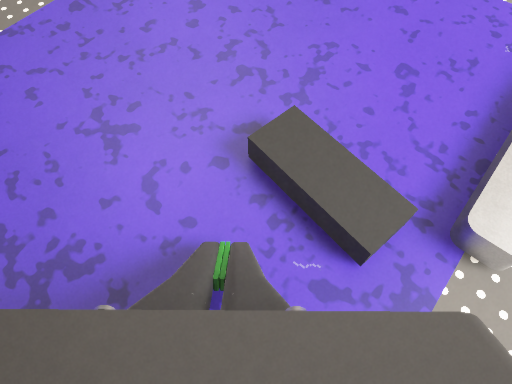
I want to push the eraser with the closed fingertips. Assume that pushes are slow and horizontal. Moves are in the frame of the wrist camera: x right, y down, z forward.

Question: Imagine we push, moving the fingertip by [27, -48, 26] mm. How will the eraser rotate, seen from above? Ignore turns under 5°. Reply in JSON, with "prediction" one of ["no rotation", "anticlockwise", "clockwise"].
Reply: {"prediction": "clockwise"}
